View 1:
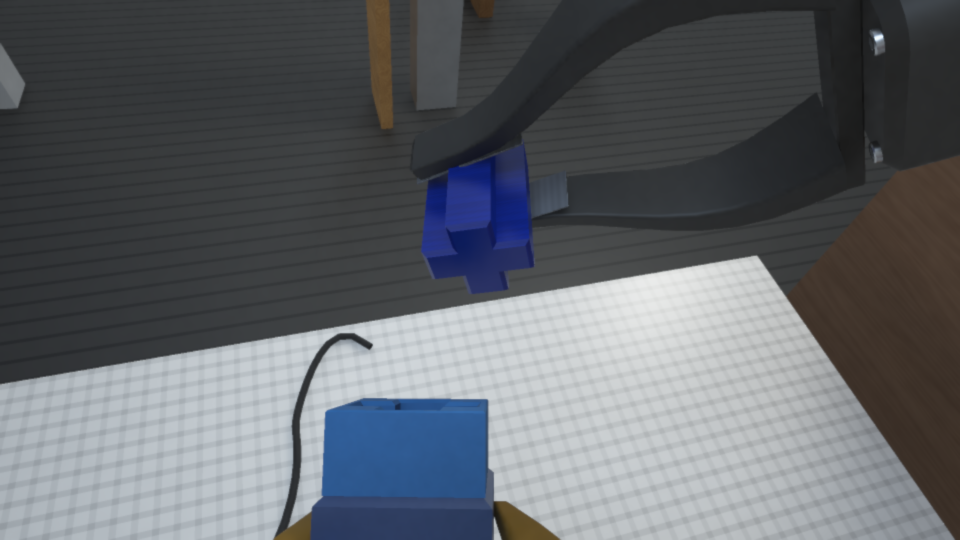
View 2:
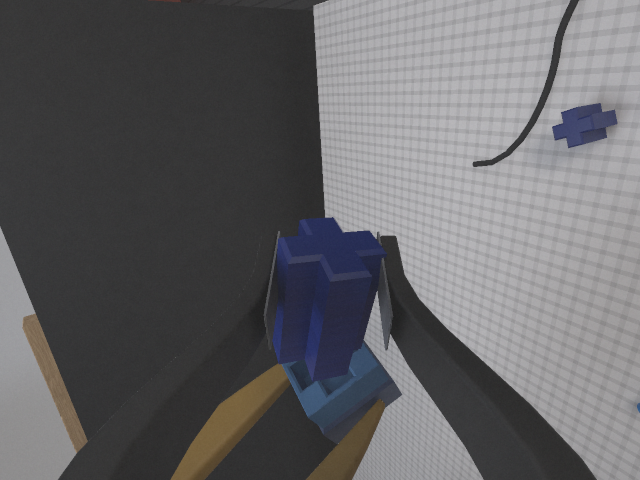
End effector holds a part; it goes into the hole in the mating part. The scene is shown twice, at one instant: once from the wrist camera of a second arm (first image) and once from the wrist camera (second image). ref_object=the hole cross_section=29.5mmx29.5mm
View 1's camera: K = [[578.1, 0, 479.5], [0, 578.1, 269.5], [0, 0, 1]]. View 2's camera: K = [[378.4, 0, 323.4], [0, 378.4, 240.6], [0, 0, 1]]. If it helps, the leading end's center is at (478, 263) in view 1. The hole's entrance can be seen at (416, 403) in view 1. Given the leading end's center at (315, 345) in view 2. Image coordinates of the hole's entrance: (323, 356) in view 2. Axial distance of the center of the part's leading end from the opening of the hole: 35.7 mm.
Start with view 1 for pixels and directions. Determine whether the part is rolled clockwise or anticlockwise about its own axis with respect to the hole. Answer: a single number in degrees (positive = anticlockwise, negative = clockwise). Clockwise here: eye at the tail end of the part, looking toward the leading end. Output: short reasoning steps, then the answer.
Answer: Across its leading end, its midline runs from (431, 268) to (527, 257)
Matched to the hole, that would run from (429, 263) to (528, 262)
So it's rolled about 9° clockwise
Answer: -9
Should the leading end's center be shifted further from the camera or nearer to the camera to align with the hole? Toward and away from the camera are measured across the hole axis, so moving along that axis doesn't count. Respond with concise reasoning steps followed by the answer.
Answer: View 1: leading end at (478, 263), hole at (416, 403)
View 2: leading end at (315, 345), hole at (323, 356)
Let g be the gap along the axis, d the offset away from view 1's camera, and s the offset to the right in view 1
s ≈ 15.3 mm
In view 1 it looks 35.6 mm out along the axis: 1.0 g + 0.08 d = 35.6
In view 2 it looks 0.8 mm across the axis (right is positive): 1.0 d - 0.07 s = 0.8
Solving: g = 35.5 mm, d = 1.9 mm
Answer: Nearer
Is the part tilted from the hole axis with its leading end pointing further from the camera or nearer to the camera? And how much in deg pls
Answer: Nearer, 31°
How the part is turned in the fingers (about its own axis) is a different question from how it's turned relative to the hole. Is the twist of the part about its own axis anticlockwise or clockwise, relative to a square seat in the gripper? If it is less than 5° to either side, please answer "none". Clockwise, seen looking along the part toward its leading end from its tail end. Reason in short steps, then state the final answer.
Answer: Across its leading end, its midline runs from (431, 268) to (527, 257)
Square in the fingers, that would run from (437, 278) to (522, 246)
So it's rolled about 19° anticlockwise
Answer: Anticlockwise
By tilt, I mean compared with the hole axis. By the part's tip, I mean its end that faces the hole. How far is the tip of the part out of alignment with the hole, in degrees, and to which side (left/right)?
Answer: 2 degrees, left
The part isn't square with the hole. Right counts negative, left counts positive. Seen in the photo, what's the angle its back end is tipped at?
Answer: -2°
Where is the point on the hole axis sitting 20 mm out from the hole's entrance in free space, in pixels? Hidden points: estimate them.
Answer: (418, 322)
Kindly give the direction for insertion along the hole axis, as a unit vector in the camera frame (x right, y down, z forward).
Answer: [-0.01, 0.99, -0.14]
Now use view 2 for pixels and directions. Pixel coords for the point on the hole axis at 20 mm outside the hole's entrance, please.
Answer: (305, 337)
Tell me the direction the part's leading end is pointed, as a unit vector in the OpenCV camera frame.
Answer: [-0.13, 0.82, 0.56]
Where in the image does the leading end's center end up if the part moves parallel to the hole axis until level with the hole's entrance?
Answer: (347, 380)
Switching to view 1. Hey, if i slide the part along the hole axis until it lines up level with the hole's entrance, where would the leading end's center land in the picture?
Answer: (478, 403)
